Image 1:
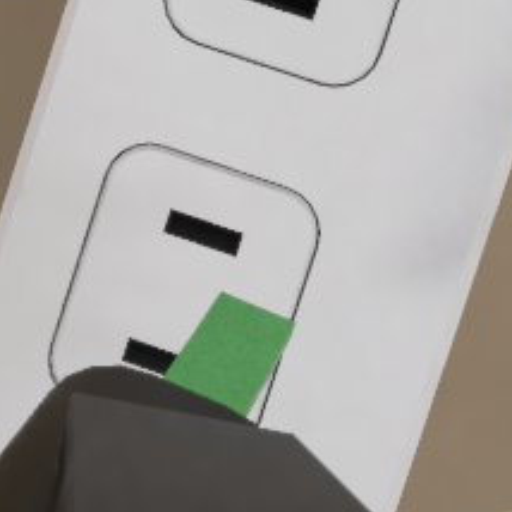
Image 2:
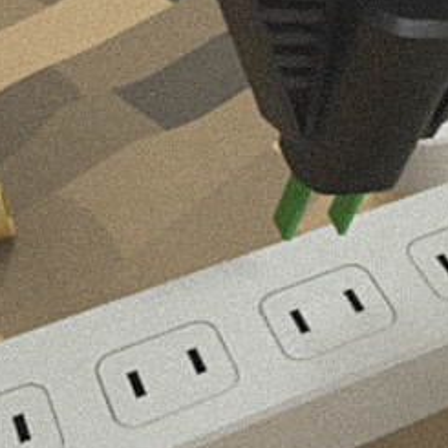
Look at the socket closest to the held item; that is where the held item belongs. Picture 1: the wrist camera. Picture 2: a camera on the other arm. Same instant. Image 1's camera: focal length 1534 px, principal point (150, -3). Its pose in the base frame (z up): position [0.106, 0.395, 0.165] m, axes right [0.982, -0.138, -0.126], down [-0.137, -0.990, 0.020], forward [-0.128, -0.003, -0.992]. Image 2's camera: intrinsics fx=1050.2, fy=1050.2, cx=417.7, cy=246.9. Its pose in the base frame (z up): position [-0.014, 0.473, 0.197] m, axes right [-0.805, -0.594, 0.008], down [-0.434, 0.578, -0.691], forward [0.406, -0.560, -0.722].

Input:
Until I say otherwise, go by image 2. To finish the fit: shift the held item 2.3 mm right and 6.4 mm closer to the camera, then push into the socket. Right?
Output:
No. Swing the held item's tail end 21° left, pivoting on its tip. Then make that move, and push it straight in.
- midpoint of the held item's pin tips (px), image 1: (237, 377)
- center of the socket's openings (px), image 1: (182, 297)
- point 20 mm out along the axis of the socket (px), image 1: (155, 351)
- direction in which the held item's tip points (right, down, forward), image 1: [0.35, -0.29, 0.89]
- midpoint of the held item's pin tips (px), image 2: (308, 228)
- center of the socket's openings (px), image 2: (327, 310)
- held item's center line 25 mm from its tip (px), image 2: (348, 139)
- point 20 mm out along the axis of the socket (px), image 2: (321, 246)
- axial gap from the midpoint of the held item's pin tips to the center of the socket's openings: 19.0 mm
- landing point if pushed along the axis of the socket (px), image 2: (314, 289)
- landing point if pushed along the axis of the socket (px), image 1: (252, 322)
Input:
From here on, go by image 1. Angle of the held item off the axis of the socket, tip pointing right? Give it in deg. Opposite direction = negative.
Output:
14
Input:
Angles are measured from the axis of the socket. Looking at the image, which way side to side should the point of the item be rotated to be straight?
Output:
Left
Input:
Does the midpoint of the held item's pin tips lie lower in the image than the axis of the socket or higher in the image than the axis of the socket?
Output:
lower
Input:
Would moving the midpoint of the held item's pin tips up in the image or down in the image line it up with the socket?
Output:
up
